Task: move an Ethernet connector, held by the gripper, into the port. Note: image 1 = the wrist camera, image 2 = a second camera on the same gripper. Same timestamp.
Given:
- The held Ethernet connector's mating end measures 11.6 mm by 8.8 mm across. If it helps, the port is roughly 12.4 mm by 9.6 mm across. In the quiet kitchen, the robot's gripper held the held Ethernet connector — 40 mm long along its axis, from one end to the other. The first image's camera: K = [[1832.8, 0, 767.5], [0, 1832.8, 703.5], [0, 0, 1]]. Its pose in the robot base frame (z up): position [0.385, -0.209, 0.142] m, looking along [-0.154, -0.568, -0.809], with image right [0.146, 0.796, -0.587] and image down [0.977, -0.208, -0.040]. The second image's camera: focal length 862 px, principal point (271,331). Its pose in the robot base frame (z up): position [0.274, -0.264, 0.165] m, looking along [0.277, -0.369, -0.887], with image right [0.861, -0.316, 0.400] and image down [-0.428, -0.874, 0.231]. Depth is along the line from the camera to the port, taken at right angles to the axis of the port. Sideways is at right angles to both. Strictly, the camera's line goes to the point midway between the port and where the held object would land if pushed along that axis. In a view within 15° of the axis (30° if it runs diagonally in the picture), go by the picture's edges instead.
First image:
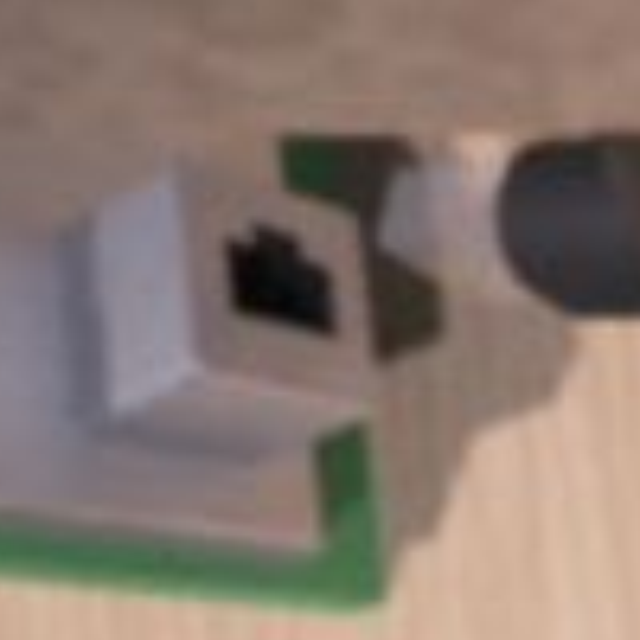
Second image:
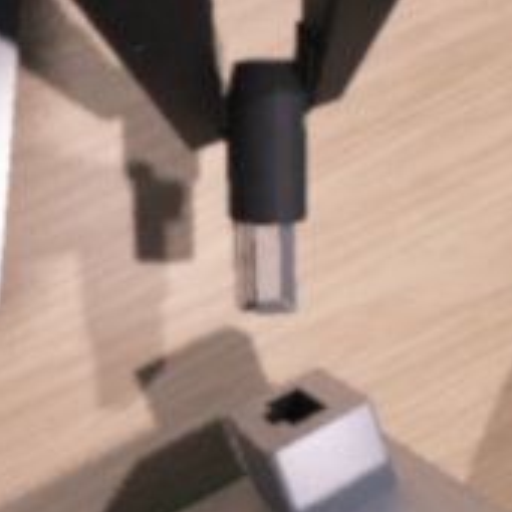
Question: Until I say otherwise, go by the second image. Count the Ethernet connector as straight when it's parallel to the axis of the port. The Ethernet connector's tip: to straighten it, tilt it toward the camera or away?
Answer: Away, by 7°.

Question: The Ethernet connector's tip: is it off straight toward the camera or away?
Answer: Toward, by 7°.

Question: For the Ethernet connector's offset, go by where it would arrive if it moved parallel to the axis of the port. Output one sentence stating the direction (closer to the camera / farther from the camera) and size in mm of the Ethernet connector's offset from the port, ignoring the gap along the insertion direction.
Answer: The Ethernet connector is 1.1 mm farther from the camera.

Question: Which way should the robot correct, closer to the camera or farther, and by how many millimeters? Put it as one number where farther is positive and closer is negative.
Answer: -1.1 mm

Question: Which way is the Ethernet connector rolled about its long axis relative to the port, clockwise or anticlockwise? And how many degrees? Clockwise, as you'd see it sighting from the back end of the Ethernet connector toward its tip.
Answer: 11° clockwise
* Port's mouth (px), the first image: (282,288)
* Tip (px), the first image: (430,236)
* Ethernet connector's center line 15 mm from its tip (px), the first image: (559,232)
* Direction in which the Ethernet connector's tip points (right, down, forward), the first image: [-0.81, -0.12, 0.57]
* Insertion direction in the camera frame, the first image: [-0.80, 0.21, 0.57]
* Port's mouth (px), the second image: (295,406)
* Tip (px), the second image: (269,307)
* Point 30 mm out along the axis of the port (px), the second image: (240,253)
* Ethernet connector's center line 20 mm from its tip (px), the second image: (266,189)
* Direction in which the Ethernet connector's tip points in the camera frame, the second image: [0.03, 0.97, 0.24]
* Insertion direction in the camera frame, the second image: [0.32, 0.87, 0.37]
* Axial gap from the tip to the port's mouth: 1.90 cm
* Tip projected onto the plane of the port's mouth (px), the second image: (303,400)
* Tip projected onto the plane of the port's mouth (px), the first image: (289,309)

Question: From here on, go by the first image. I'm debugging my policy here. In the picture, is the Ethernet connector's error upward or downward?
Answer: Downward

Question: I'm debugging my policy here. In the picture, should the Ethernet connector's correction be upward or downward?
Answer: Upward
